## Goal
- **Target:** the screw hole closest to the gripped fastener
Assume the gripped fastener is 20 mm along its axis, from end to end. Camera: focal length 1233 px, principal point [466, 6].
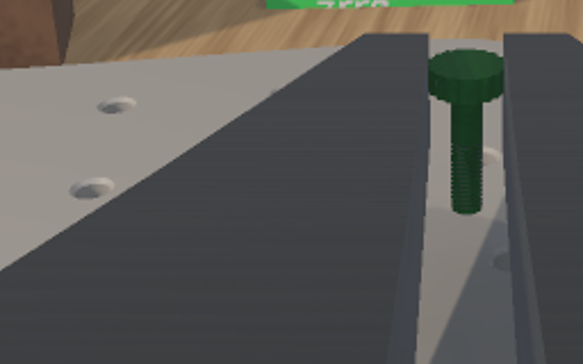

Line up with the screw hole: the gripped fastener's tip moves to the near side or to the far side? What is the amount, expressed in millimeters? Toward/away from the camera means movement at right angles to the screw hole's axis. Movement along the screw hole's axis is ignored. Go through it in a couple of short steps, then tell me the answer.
Tip at [466, 207], screw hole at [511, 258]
Gap along the axis ≈ 5.4 mm
Pushed straight in, it lands at [467, 245]
Its miss has a component of 13.4 px to the far side
Scale that way ≈ 4.32 px/mm
Offset = 13.4 / 4.32 = 3.1 mm
So: 3.1 mm to the near side
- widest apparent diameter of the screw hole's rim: 39 px
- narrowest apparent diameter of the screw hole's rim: 21 px
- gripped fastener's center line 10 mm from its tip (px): [466, 135]
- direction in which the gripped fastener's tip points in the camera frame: [0.00, 0.94, 0.35]
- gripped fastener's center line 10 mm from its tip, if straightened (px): [465, 135]
